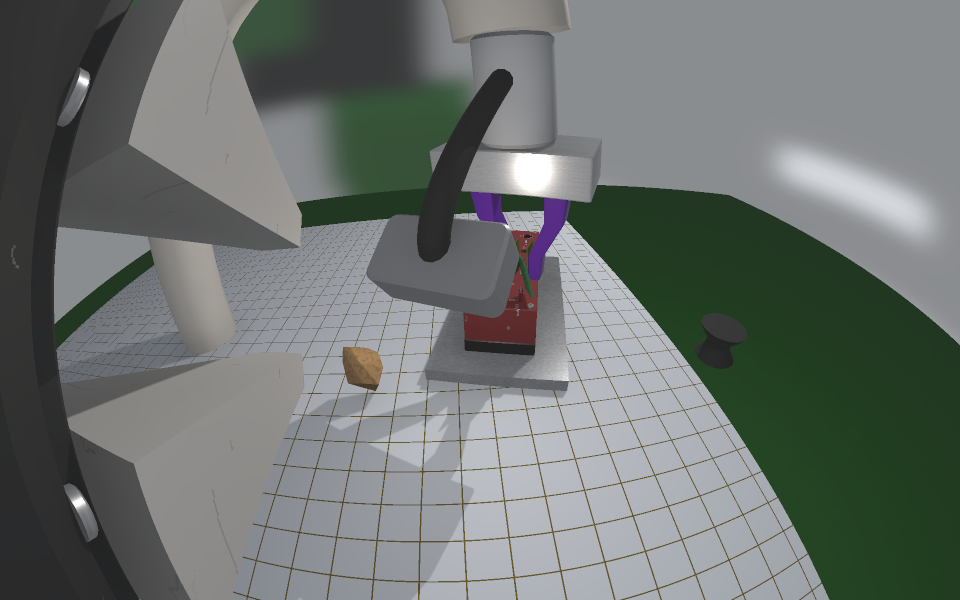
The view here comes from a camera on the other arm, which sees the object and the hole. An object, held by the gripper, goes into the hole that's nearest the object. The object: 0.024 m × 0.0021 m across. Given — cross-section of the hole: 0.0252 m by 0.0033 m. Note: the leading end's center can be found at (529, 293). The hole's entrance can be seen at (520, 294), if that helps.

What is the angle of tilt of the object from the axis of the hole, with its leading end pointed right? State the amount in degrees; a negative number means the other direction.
15.1
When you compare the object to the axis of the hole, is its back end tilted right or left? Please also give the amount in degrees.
Left, 15.1 degrees
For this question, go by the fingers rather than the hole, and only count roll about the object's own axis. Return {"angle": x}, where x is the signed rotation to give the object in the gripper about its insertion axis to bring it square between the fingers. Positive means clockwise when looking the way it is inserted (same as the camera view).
{"angle": 30.1}
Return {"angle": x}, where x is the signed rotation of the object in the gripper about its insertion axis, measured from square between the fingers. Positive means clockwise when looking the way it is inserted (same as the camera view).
{"angle": -30.1}
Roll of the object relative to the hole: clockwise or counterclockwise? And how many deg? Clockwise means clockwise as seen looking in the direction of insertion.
Counterclockwise, 15.6 degrees
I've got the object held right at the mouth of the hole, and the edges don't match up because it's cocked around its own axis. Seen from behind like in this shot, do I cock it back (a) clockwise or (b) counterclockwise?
a
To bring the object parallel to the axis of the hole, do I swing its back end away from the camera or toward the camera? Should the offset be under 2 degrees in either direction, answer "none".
Toward
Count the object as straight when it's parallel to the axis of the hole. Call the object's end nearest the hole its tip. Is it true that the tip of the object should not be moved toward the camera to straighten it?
Yes
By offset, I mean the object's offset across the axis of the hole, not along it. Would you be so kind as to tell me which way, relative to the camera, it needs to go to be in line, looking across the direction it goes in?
Away from the camera
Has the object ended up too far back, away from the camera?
No
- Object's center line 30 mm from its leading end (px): (521, 259)
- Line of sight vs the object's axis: 66.5 degrees
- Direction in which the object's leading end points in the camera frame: [0.27, 0.88, 0.38]
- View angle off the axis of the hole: 60.9 degrees
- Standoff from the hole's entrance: 6.3 mm
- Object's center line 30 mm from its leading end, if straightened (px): (531, 259)
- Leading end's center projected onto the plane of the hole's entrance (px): (529, 299)
